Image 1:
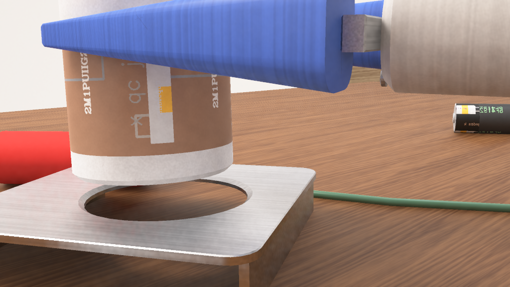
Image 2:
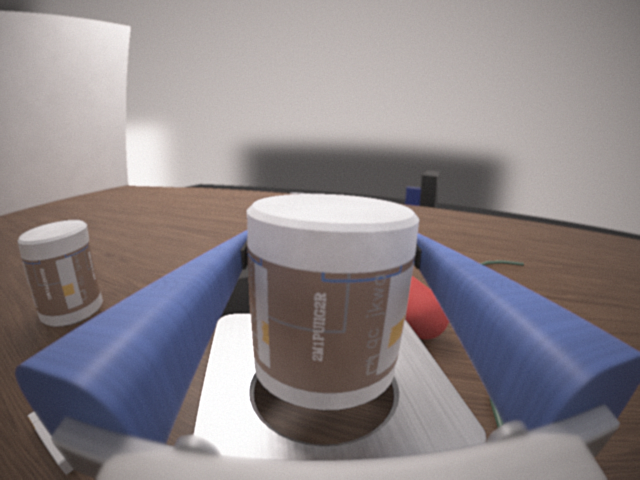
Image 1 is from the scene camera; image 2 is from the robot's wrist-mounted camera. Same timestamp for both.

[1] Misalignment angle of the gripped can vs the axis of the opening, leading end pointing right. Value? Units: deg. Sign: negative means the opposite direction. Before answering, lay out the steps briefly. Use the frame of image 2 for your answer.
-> Leading end at (324,363)
50 mm back along its center line: (330,254)
If it were straight, that would be at (327,256)
The difference has a component of 3.3 px right
At about 2.71 px/mm, that's 3.3 / 2.71 = 1.2 mm
Its upper end leans asin(1.2 / 50) = 1° that way, so its leading end points left
Final answer: -1

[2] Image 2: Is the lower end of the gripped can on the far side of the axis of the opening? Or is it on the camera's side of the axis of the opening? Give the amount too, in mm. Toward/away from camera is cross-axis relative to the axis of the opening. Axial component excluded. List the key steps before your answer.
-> Image 2: leading end at (324,363), opening at (324,386)
Image 1: leading end at (155,169), opening at (167,194)
Let g be the gap along the axis, d the offset away from image 2's camera, and s the offset to the right in image 2
s ≈ -0.2 mm
In image 2 it looks 10.4 mm out along the axis: 0.72 g + 0.69 d = 10.4
In image 1 it looks -4.4 mm across the axis (right is positive): -0.8 d + 0.59 s = -4.4
Solving: g = 9.3 mm, d = 5.4 mm
Final answer: far side, 5.4 mm

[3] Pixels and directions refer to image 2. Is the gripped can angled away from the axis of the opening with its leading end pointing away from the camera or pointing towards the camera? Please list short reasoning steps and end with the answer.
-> Leading end at (324,363)
50 mm back along its center line: (330,254)
If it were straight, that would be at (327,256)
The difference has a component of 1.6 px away from the camera
At about 0.94 px/mm, that's 1.6 / 0.94 = 1.7 mm
Its upper end leans asin(1.7 / 50) = 2° that way, so its leading end points towards the camera
Final answer: towards
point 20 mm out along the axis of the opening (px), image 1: (165,143)
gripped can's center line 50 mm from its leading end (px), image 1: (147,38)
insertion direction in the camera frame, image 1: [0.01, 0.98, 0.17]
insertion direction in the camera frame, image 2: [-0.02, 0.95, 0.30]
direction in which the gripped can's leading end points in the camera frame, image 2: [-0.04, 0.96, 0.27]
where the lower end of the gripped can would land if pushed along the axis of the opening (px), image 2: (323,378)
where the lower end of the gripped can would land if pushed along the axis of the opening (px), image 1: (156,192)
